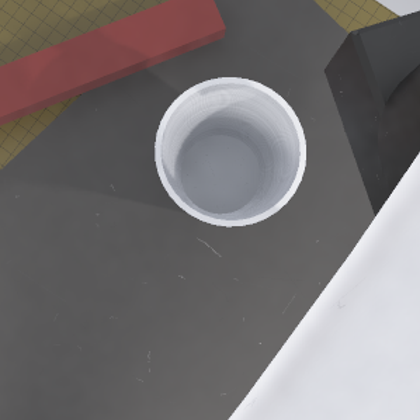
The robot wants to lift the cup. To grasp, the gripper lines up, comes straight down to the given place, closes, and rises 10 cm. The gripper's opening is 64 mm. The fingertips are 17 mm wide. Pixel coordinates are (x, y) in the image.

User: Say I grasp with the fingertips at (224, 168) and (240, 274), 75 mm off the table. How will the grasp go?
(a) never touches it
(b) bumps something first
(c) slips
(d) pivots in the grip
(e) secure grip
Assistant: e
